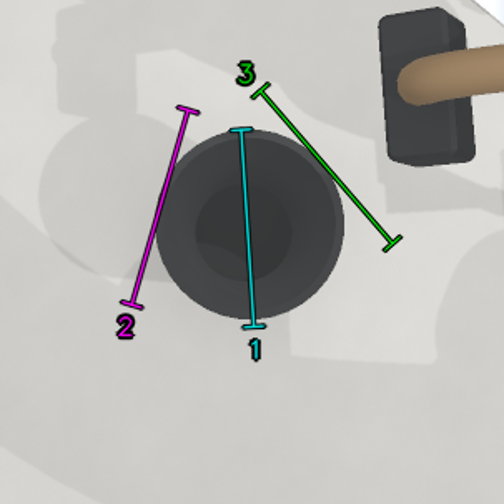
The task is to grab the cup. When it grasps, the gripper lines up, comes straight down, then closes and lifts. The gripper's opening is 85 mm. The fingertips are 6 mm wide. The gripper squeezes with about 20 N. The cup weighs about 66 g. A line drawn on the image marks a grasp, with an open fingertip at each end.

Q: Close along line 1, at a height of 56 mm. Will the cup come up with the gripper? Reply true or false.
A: true
